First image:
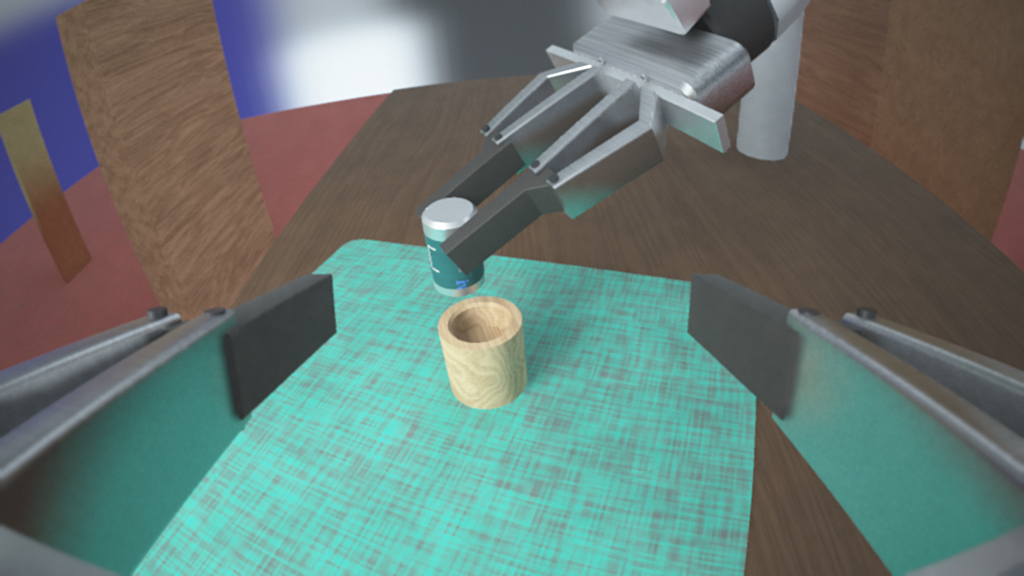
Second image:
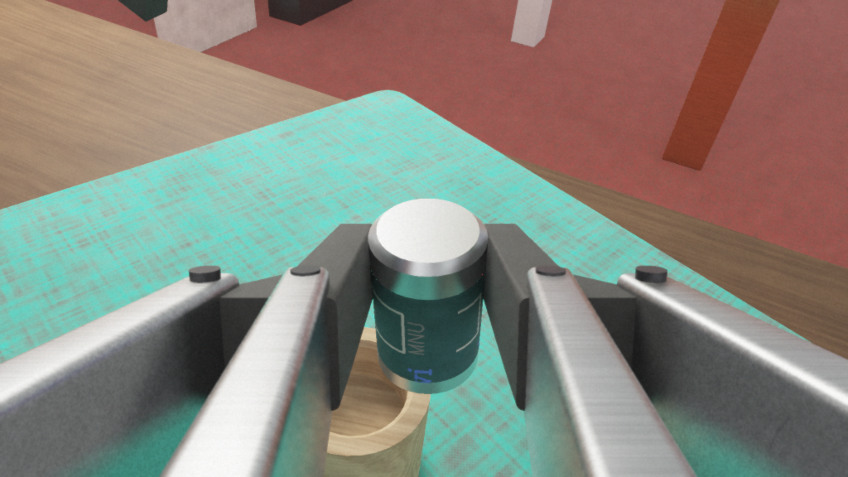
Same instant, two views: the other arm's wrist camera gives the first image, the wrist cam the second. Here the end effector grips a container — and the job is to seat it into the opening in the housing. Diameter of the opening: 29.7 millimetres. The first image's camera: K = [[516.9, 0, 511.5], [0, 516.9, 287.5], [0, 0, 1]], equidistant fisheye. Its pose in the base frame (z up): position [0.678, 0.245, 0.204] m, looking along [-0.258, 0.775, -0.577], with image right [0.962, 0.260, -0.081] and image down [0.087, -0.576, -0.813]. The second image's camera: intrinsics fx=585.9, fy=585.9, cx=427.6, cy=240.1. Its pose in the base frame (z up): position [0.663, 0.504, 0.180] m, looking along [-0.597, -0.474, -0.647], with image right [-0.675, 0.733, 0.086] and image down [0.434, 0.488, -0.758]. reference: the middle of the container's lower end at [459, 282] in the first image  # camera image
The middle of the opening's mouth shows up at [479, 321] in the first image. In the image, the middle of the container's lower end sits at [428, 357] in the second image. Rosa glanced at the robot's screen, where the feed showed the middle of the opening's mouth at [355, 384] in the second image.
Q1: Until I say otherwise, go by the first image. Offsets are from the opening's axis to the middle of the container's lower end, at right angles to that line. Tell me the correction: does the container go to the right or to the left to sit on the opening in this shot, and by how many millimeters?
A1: To the right, 6.8 millimeters
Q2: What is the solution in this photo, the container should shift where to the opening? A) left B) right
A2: B
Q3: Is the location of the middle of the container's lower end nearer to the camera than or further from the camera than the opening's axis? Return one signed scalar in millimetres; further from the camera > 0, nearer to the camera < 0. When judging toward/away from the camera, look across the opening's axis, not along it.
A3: +18.1
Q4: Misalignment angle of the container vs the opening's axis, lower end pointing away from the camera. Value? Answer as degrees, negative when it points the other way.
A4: +5
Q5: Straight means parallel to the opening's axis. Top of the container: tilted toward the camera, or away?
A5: Toward
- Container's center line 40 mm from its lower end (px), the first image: [450, 216]
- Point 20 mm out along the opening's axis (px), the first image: [474, 289]
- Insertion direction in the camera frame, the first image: [0.08, 0.81, 0.58]
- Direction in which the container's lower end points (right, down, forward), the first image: [0.05, 0.76, 0.64]
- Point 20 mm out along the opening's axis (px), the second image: [355, 338]
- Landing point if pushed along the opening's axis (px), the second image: [424, 386]
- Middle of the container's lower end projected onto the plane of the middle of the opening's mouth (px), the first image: [463, 302]
